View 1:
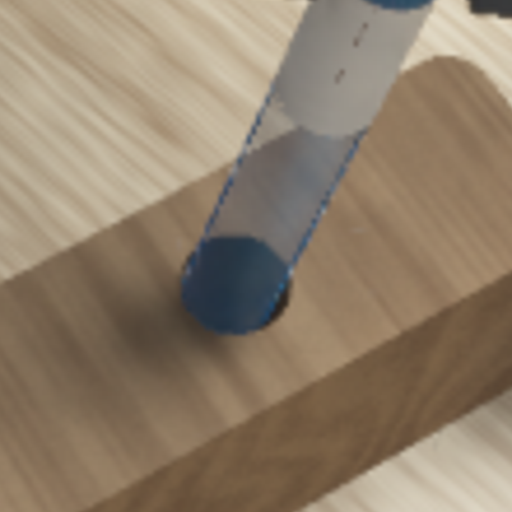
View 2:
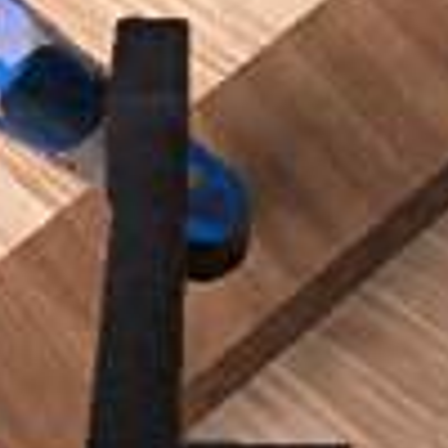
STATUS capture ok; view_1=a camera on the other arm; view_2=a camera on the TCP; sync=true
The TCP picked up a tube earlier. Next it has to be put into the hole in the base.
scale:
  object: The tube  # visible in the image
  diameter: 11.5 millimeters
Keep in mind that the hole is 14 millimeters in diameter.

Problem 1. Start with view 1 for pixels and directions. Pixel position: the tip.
[224, 298]
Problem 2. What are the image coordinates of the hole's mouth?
[235, 283]
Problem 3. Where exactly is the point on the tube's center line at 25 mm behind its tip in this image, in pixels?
[278, 190]
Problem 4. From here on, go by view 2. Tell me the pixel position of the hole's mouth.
[202, 233]
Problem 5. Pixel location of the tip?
[209, 204]
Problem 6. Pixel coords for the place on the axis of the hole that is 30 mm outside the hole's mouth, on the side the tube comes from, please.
[188, 180]
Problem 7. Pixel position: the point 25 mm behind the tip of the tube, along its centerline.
[163, 172]
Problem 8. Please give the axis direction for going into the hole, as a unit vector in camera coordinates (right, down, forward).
[0.05, 0.34, 0.94]
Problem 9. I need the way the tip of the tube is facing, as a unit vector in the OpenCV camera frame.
[0.22, 0.26, 0.94]
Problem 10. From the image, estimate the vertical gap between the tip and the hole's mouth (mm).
2.7
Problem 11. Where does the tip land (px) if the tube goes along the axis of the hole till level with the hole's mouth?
[210, 208]
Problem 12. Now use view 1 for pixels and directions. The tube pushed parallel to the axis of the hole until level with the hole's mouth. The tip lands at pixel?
[223, 308]
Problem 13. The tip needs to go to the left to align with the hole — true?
No
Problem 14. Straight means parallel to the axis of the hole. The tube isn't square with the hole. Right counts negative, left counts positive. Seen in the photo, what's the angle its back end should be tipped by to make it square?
10°
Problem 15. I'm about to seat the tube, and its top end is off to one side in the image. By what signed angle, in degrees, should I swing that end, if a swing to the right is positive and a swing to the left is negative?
-10°
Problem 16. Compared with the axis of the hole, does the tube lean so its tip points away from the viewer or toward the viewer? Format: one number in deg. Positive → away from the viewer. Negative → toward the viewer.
-5
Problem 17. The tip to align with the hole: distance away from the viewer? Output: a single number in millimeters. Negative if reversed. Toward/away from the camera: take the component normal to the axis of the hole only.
3.7
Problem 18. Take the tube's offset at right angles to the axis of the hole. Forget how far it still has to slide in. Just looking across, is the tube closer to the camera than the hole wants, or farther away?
closer
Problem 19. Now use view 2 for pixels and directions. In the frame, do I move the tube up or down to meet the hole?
down
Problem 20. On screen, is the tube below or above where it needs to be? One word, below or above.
above
